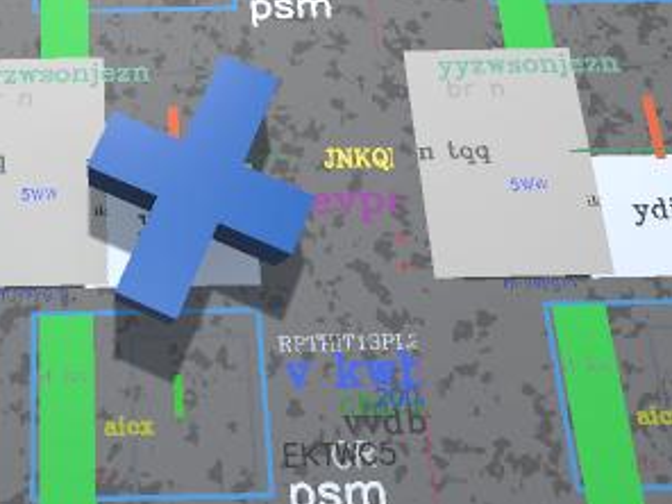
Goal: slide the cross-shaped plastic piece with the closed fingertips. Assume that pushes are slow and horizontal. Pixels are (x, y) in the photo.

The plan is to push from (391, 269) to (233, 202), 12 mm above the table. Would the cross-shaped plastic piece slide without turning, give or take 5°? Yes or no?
Yes

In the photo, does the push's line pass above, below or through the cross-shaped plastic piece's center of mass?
Through it

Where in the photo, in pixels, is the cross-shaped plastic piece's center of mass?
(195, 190)

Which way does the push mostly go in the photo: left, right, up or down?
left
